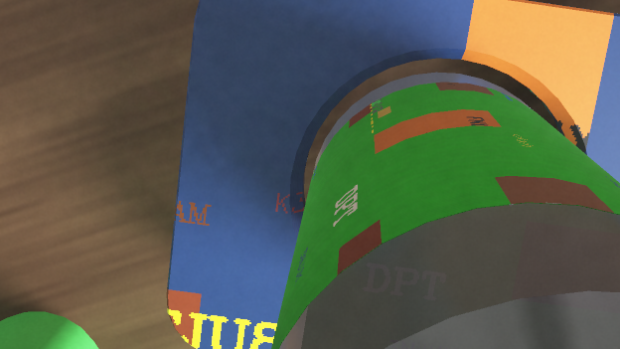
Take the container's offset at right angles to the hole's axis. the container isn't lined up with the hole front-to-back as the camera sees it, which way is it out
forward, toward the camera
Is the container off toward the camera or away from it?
toward
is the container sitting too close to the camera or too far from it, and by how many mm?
too close to the camera, 1.8 mm
